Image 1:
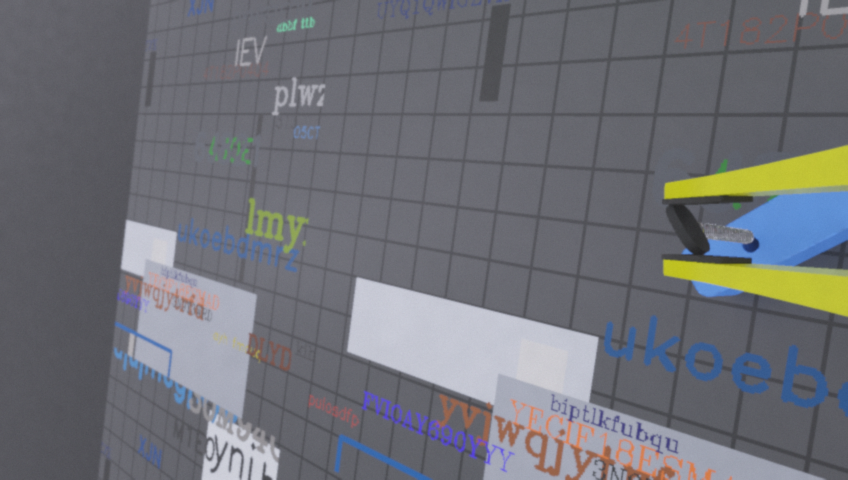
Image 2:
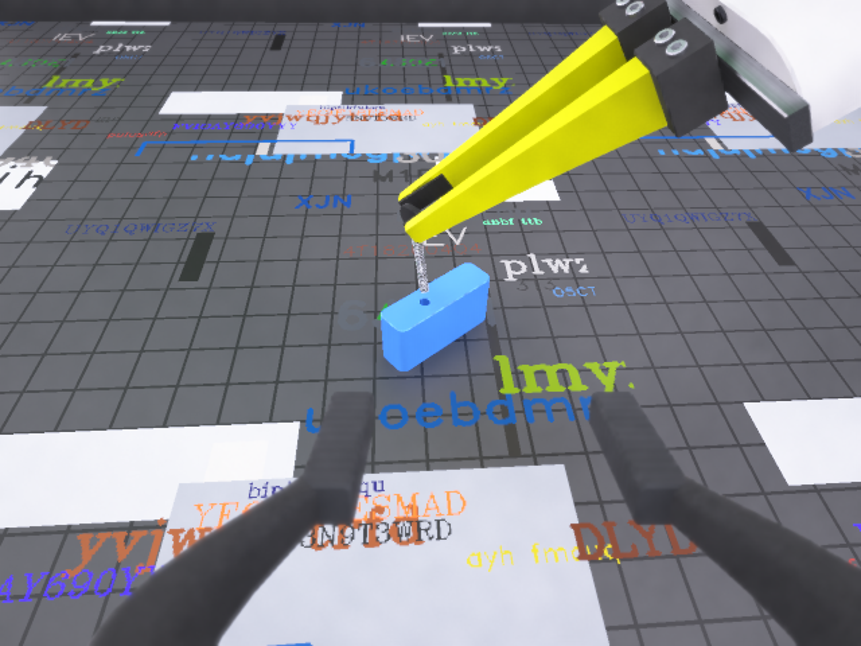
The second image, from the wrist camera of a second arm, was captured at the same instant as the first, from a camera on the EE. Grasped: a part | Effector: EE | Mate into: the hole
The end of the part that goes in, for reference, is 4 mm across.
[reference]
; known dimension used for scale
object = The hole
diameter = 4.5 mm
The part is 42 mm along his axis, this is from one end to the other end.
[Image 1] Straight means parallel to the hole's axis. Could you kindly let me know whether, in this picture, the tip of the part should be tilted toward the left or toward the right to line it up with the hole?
The tip should be tilted toward the left.
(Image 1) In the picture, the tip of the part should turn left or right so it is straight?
left
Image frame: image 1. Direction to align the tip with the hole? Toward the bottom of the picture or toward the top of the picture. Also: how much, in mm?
1.9 mm down
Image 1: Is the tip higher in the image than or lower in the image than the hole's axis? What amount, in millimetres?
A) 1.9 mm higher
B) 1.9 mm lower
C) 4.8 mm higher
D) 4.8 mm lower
A
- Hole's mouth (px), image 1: [750, 244]
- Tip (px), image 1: [746, 236]
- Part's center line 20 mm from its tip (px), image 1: [717, 232]
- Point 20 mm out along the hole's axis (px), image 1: [731, 241]
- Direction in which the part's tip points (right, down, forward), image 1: [0.73, 0.05, 0.68]
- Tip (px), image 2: [424, 290]
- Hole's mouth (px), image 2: [424, 301]
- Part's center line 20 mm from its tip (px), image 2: [419, 253]
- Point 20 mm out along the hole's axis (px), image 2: [425, 265]
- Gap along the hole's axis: 5.0 mm
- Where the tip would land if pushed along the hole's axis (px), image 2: [424, 298]
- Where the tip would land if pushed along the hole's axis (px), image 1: [751, 237]
